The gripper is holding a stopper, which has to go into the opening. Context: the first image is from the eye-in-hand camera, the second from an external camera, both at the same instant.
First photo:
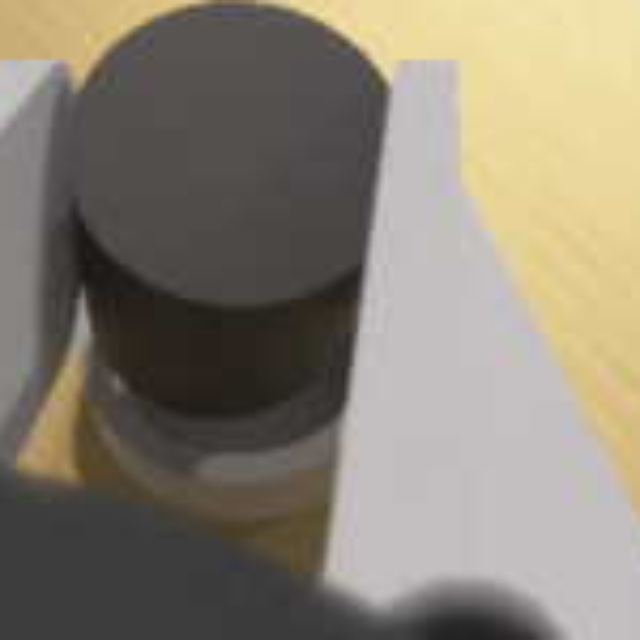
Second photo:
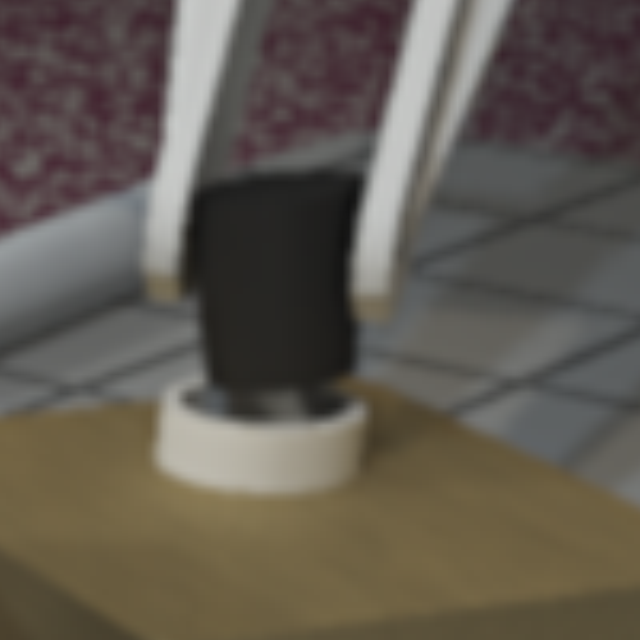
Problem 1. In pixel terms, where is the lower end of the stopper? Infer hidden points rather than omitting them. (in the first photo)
[218, 295]

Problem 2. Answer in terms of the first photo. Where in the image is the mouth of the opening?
[245, 315]

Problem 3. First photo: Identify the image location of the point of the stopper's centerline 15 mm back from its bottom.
[229, 212]

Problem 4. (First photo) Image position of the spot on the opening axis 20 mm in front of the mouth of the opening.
[222, 205]

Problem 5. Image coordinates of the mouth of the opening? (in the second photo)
[264, 402]

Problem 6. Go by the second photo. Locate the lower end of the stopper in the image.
[281, 374]

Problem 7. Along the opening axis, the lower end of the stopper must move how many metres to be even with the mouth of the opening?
0.0042 m

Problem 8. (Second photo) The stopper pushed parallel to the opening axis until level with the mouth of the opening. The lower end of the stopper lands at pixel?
[277, 403]

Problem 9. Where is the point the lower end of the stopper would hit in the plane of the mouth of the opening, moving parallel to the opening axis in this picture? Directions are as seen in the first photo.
[222, 316]

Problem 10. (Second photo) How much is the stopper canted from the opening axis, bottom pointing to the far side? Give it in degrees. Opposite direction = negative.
-1

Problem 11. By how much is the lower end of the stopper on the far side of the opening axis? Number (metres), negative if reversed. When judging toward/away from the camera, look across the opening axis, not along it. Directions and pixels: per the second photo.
-0.0002

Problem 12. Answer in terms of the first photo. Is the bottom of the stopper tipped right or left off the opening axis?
left

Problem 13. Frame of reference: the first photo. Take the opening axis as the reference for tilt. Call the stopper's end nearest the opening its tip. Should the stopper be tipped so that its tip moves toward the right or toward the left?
Its tip should move toward the right.
